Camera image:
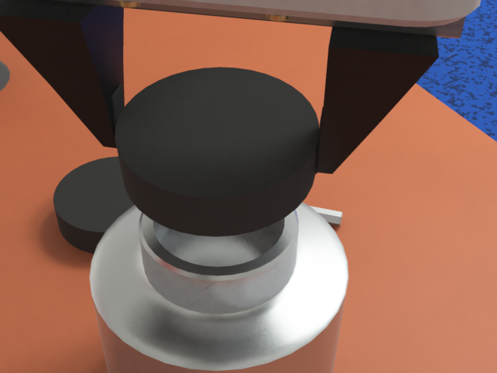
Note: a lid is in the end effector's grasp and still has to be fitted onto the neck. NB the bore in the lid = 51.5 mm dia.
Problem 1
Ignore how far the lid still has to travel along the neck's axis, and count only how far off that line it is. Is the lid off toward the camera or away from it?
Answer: away
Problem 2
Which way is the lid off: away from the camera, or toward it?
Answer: away
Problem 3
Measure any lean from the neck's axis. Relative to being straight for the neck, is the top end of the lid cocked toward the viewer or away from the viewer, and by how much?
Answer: Toward the viewer, 4.9°
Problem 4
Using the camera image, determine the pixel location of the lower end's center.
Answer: x=219, y=164
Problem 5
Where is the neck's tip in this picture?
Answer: x=219, y=218
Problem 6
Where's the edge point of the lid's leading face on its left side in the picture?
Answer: x=123, y=167
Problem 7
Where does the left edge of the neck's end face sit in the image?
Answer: x=141, y=220
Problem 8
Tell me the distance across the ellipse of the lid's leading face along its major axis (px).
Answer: 193
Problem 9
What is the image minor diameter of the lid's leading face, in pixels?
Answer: 131
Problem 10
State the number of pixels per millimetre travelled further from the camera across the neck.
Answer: 2.2
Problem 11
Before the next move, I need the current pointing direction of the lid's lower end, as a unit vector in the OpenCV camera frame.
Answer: [0.00, 0.71, 0.70]
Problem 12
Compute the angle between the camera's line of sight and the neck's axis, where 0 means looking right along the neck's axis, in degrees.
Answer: 47.6
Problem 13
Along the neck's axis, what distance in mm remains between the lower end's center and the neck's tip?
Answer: 20 mm
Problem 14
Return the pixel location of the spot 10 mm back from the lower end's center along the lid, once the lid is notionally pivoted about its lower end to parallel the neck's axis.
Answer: x=218, y=136
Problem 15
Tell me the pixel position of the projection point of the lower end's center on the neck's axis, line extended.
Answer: x=218, y=168
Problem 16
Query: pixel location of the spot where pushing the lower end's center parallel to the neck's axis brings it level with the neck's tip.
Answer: x=220, y=214
